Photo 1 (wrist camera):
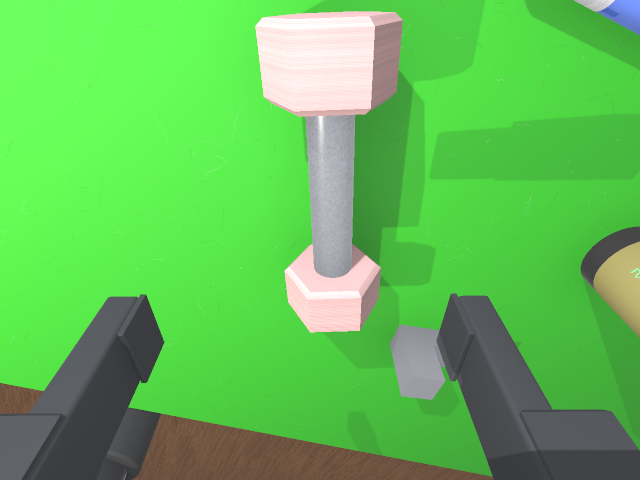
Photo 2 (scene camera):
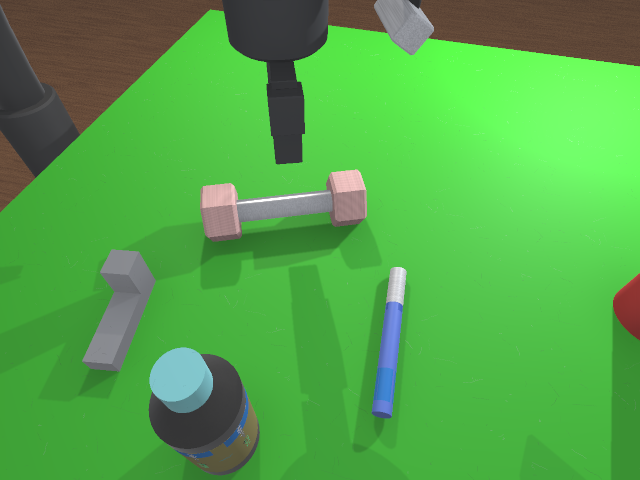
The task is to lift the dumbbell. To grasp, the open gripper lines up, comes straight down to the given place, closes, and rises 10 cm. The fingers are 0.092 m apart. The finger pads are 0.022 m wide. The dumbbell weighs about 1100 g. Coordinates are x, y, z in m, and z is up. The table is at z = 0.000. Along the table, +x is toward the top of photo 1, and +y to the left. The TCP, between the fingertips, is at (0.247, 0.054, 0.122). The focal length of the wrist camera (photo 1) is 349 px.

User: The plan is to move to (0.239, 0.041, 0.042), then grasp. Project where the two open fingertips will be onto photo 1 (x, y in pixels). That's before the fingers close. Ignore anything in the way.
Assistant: (242, 213) and (417, 213)

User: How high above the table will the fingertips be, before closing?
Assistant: 0.042 m

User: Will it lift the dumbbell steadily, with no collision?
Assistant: No.

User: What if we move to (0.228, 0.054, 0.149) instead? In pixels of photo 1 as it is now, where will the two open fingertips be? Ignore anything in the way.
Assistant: (139, 434) and (457, 431)

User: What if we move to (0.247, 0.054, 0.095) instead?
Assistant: (182, 265) and (421, 265)

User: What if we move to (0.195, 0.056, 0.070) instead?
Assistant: (216, 312) and (390, 311)
